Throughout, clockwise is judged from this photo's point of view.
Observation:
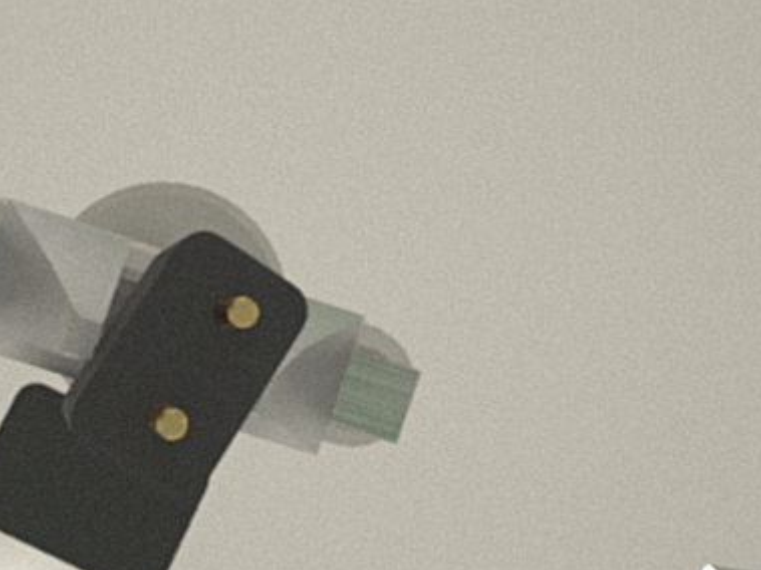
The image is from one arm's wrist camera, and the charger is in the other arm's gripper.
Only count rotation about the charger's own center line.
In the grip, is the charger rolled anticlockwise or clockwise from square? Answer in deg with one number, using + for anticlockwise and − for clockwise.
-14.7
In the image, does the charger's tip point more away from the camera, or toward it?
Toward
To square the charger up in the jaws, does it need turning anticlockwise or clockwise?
Anticlockwise
